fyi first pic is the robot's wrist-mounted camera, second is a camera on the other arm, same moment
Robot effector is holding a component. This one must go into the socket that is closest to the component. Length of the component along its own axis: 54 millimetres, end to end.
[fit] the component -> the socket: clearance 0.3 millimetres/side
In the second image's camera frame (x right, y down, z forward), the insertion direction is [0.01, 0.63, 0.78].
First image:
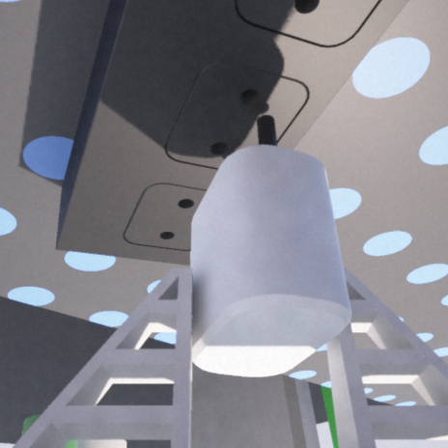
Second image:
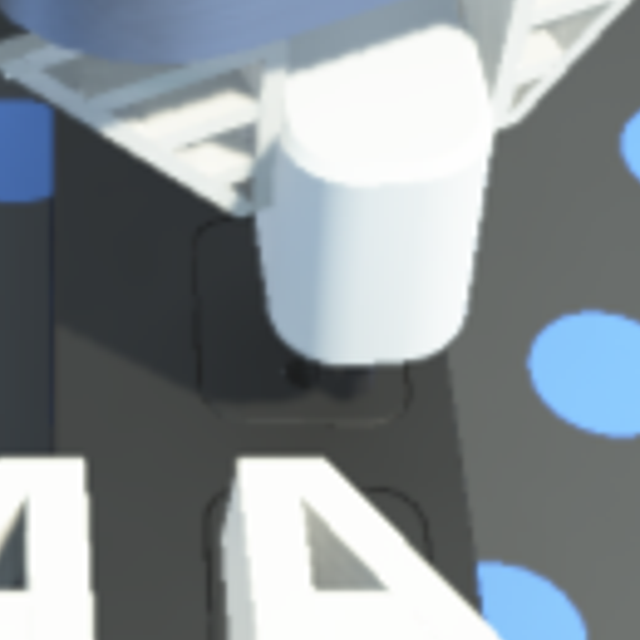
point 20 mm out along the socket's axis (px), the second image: (316, 225)
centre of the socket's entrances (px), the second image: (297, 317)
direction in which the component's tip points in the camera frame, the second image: [0.10, 0.63, 0.77]
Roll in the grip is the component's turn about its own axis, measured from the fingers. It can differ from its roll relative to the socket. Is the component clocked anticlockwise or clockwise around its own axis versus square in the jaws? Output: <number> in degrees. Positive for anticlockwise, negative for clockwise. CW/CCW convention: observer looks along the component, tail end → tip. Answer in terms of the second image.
-19
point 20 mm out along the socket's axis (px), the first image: (243, 187)
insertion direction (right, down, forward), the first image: [-0.08, -0.83, 0.56]
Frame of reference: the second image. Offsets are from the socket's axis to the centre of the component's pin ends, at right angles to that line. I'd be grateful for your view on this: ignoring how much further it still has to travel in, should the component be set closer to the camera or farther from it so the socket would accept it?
farther
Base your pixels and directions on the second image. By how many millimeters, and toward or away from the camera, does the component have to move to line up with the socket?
2.0 mm away from the camera.
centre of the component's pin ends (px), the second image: (347, 328)
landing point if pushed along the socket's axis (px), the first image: (249, 138)
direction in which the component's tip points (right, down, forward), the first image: [0.00, -0.81, 0.58]
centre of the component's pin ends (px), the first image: (250, 145)
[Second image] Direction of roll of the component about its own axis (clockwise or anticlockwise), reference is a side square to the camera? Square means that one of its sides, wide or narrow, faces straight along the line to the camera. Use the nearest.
anticlockwise
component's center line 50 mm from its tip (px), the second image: (368, 74)
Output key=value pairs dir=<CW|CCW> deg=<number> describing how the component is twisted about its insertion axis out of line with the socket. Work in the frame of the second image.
dir=CCW deg=3
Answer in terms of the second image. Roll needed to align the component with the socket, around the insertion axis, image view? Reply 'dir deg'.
cw 3
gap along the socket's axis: 2.4 mm
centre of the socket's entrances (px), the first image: (233, 124)
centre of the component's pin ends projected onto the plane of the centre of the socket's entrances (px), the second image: (345, 338)
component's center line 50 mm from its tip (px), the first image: (262, 325)
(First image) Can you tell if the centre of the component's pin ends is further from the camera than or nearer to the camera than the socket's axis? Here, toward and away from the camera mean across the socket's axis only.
further
